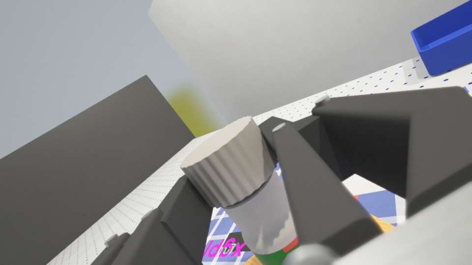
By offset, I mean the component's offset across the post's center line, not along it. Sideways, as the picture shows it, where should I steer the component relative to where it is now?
Further left
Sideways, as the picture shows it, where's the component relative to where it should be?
Too far right
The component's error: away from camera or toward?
Toward the camera.
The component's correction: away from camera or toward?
Away from the camera.
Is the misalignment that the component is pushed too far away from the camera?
No
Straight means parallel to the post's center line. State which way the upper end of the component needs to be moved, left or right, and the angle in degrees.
Left, 2 degrees
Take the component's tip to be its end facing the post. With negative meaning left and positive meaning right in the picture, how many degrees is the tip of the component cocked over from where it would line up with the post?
-2°
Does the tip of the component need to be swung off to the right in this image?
Yes.
